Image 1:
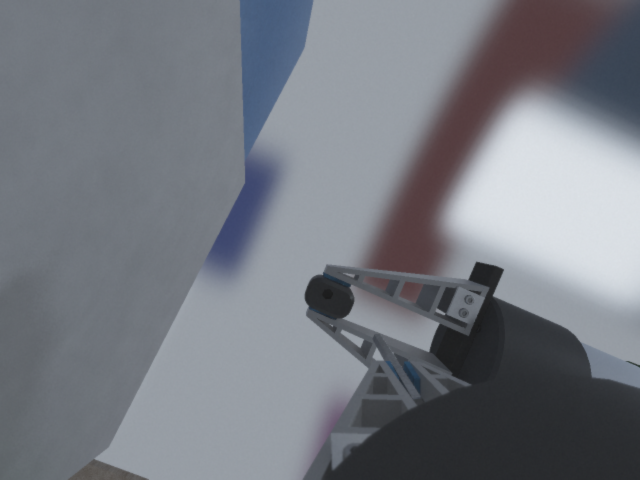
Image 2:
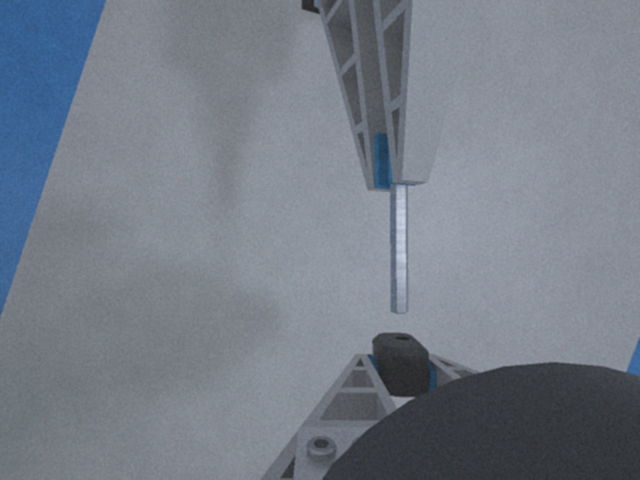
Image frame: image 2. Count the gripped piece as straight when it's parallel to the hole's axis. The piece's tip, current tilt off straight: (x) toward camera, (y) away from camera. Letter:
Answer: y
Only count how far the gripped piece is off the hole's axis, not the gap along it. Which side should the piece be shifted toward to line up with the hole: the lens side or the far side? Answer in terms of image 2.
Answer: the far side
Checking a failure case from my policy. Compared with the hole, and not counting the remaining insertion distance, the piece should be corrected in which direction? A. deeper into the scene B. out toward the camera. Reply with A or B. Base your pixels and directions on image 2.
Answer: A
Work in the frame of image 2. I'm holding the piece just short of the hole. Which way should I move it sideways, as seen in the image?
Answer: Right.
